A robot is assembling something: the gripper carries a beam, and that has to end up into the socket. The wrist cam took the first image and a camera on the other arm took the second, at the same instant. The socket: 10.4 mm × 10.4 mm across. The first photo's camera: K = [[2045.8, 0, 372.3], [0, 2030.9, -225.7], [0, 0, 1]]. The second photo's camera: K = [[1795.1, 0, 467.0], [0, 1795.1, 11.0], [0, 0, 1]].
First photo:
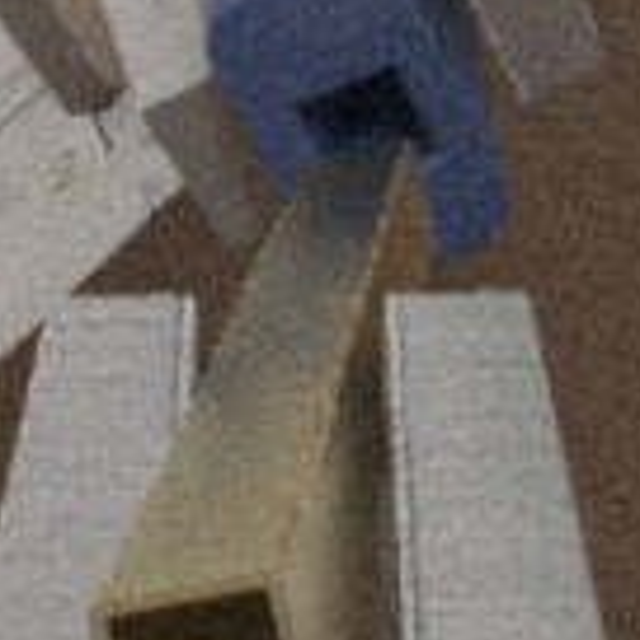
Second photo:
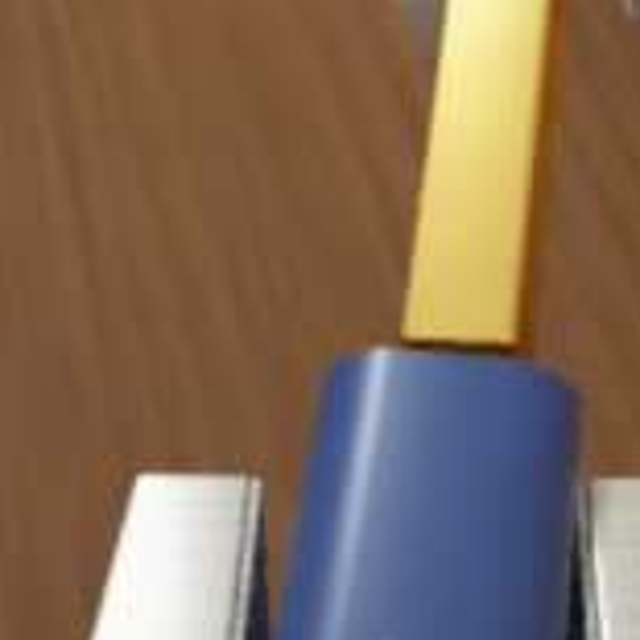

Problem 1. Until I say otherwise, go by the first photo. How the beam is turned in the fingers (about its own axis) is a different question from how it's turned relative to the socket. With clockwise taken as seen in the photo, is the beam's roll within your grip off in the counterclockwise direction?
Yes

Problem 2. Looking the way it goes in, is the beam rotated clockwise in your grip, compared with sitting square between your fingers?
No

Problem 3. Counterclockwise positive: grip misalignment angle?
+14°

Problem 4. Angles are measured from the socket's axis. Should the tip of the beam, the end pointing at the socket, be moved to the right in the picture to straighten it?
No

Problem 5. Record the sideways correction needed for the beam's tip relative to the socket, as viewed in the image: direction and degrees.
Left, 7°

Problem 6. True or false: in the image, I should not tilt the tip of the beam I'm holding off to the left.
False

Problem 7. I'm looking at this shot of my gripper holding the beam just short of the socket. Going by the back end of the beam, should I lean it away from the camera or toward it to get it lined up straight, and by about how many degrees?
Away from the camera, 16°

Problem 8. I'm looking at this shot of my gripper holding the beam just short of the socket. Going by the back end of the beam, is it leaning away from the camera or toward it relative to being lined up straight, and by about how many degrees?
Toward the camera, 16°

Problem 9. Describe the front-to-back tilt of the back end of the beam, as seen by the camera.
Leaning toward the camera

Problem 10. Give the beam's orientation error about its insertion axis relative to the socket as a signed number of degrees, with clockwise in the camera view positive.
10°

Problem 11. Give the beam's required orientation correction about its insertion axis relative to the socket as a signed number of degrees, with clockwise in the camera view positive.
-10°
